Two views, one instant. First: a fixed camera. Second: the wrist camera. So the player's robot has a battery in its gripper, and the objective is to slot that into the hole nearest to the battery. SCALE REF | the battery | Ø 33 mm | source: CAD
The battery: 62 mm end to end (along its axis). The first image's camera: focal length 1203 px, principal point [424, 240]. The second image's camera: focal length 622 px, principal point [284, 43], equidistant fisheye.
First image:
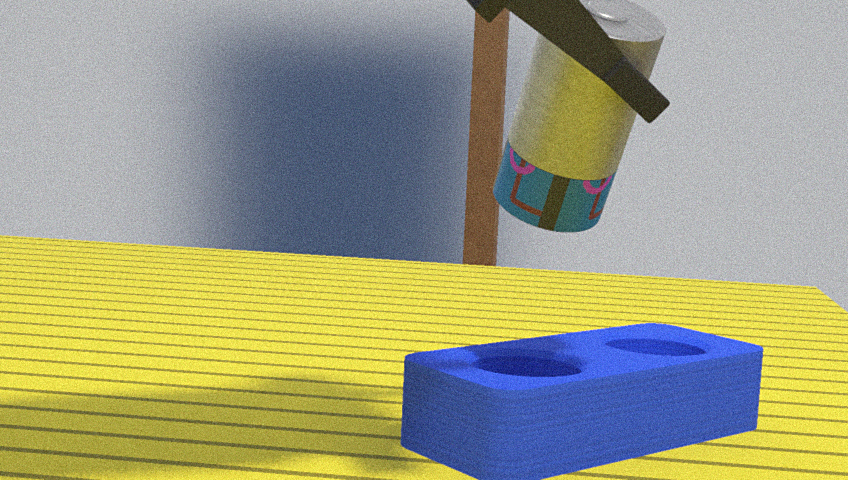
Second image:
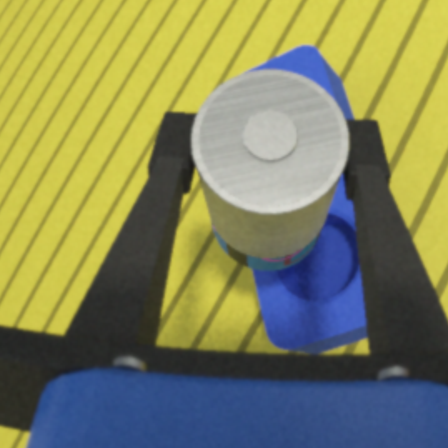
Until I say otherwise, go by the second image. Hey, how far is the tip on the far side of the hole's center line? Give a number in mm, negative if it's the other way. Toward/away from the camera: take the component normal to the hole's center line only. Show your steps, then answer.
The second image: tip at [267, 217], hole at [315, 255]
The first image: tip at [546, 202], hole at [526, 361]
Let g be the gap along the axis, d the offset away from the second image's camera, and s the offset downward in the second image
s ≈ -3.5 mm
In the second image it looks 17.8 mm out along the axis: 0.43 g + 0.9 d + 0.02 s = 17.8
In the first image it looks 47.5 mm out along the axis: 0.98 g + 0.22 d + 0.01 s = 47.5
Solving: g = 49.3 mm, d = -3.7 mm
Answer: -3.7

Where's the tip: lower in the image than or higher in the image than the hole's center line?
higher

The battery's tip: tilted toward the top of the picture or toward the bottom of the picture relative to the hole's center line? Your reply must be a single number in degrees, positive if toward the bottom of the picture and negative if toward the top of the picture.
14

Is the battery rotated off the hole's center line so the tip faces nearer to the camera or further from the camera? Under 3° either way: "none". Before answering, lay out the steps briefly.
Tip at [267, 217]
50 mm back along its center line: [269, 156]
If it were straight, that would be at [171, 160]
The difference has a component of 68.2 px nearer to the camera
At about 3.49 px/mm, that's 68.2 / 3.49 = 19.5 mm
Its tail end leans asin(19.5 / 50) = 23° that way, so its tip points further from the camera
Answer: further

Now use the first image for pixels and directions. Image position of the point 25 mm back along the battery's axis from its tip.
[570, 128]

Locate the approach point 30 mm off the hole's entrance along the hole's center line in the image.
[531, 264]

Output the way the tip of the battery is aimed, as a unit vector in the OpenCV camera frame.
[-0.22, 0.82, 0.53]

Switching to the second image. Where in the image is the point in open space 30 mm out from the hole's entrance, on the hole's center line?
[279, 236]

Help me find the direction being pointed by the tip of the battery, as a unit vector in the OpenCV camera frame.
[-0.04, 0.53, 0.85]

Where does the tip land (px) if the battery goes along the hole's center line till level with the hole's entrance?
[328, 251]

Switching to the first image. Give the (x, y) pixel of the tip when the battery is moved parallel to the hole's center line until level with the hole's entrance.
[536, 365]

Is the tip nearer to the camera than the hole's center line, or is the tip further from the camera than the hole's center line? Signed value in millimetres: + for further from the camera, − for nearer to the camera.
-4.1

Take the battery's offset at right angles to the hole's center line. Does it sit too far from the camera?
No.
